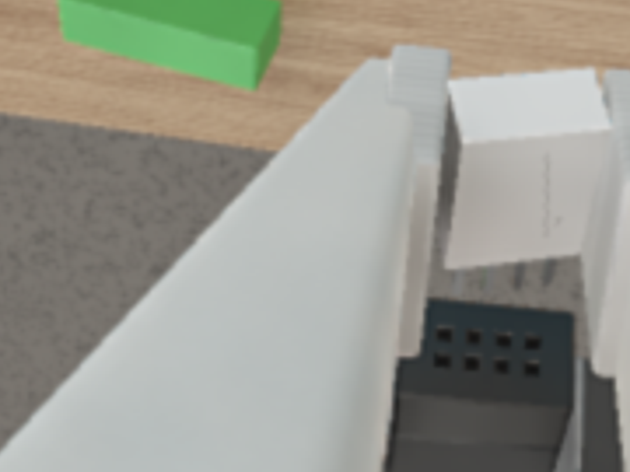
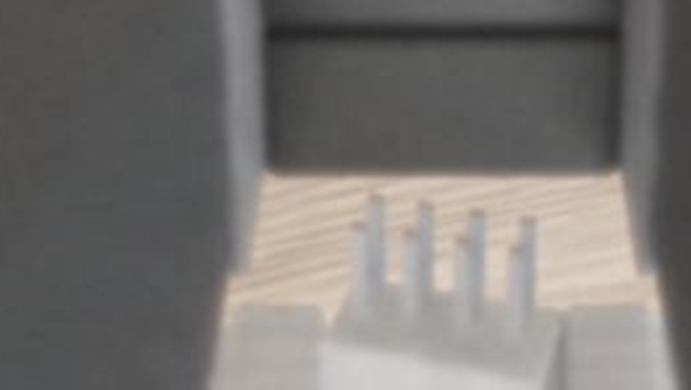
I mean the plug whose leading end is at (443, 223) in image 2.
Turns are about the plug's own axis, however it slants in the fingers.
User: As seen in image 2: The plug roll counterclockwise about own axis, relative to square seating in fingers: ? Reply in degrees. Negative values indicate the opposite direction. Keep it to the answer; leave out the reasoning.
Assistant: -15
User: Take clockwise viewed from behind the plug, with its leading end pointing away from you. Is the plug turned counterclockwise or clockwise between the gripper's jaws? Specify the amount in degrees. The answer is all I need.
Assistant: 15° counterclockwise
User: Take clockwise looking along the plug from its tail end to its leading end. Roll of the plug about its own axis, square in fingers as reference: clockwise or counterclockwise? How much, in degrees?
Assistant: 15° counterclockwise
